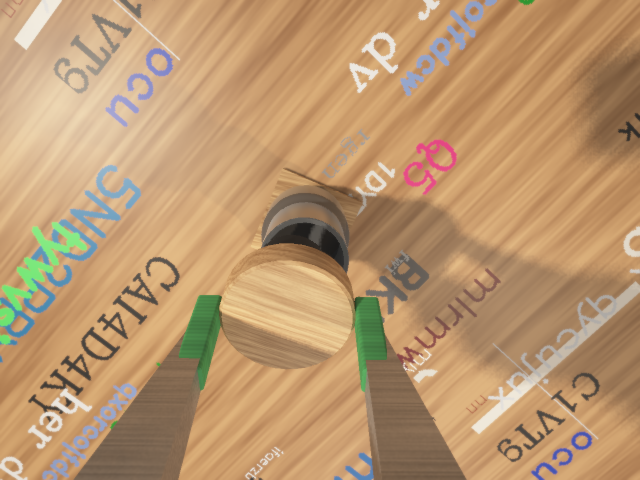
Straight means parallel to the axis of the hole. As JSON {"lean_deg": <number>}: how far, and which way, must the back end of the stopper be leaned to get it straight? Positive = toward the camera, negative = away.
{"lean_deg": 14}

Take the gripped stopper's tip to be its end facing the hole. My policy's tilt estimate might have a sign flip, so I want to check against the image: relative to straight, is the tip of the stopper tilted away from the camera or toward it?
The tip is tilted toward the camera.

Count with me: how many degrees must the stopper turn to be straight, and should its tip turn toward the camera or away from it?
14 degrees, away from the camera.

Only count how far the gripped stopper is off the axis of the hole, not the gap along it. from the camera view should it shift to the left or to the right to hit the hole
to the right

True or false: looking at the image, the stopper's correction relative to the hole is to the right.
True

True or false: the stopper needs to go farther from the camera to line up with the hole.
True

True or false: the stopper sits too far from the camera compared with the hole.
False

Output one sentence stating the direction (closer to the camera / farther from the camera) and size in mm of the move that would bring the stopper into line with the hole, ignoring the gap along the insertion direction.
Move it 1.8 mm farther from the camera.
